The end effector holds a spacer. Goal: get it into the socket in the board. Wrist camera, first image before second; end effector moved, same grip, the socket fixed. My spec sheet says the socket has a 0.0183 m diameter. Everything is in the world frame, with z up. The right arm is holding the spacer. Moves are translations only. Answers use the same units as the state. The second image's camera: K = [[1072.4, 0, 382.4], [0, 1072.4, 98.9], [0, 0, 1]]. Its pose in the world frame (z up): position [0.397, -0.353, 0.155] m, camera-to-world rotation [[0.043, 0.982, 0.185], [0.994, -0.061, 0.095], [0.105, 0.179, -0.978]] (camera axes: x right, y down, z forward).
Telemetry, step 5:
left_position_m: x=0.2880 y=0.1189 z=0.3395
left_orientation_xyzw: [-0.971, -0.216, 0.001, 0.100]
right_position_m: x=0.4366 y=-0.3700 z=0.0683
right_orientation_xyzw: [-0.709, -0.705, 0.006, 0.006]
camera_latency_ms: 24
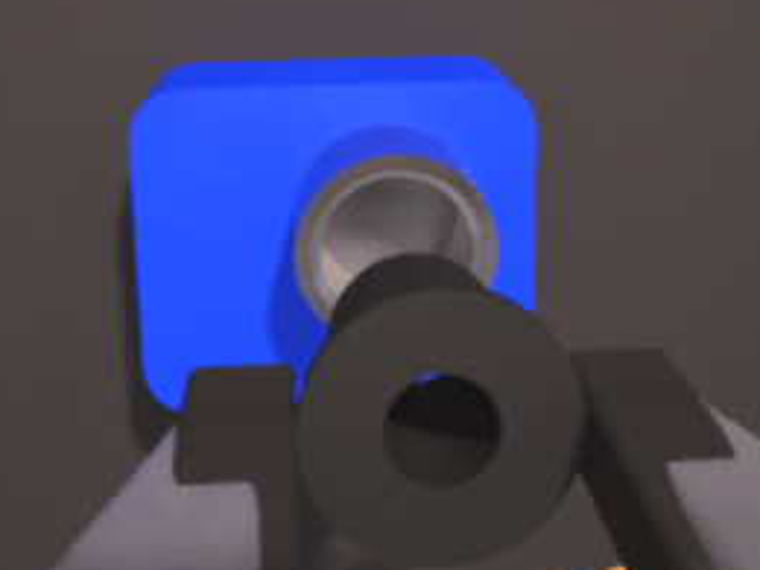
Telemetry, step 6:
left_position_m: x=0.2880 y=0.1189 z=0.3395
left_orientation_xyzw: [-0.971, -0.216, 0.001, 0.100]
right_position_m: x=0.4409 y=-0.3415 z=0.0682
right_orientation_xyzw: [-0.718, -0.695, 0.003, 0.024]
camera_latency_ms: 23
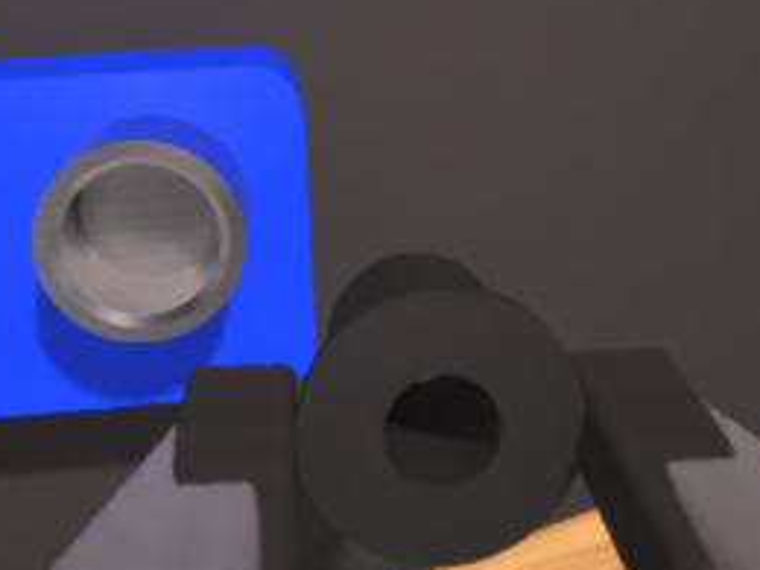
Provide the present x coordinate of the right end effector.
0.4409
